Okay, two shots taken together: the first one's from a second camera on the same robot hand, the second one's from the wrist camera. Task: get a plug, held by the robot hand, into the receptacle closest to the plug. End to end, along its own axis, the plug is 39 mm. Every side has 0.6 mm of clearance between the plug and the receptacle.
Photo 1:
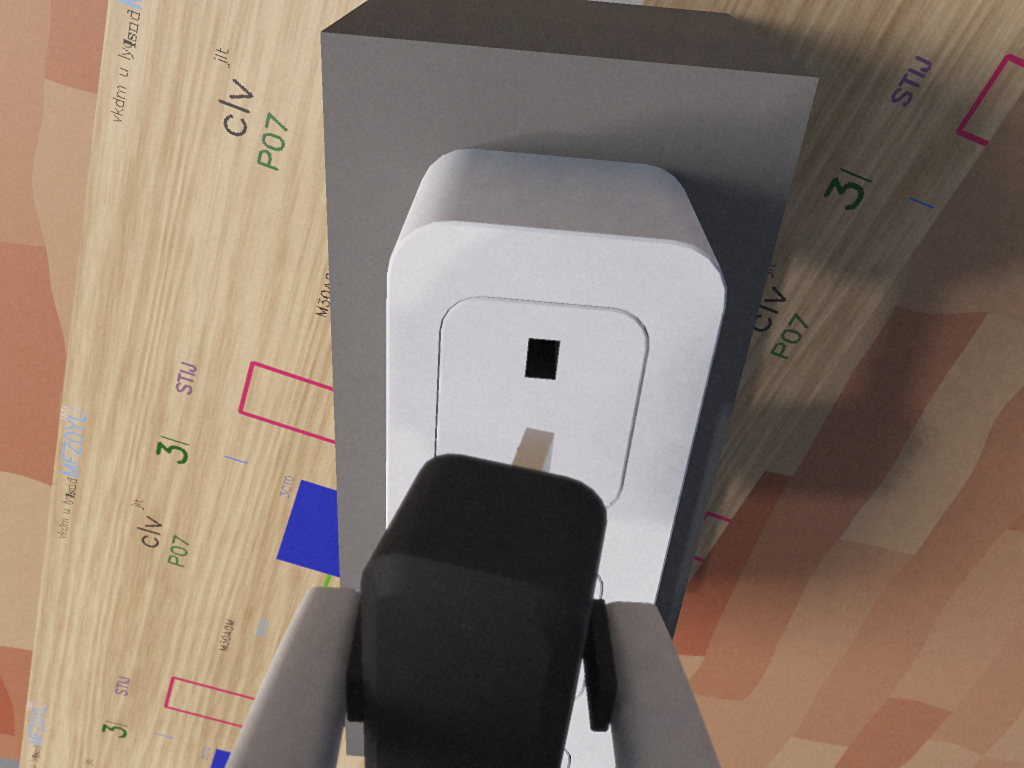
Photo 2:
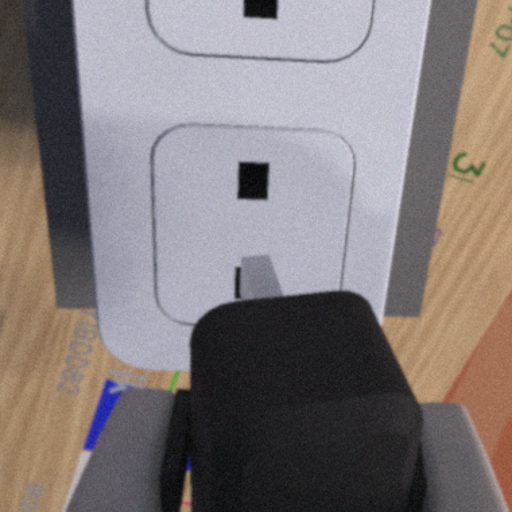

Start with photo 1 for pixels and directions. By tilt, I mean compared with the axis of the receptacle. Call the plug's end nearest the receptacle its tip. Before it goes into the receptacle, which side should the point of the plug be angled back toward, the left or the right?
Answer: It should be angled back toward the left.
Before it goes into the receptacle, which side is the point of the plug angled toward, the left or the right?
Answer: It's angled toward the right.
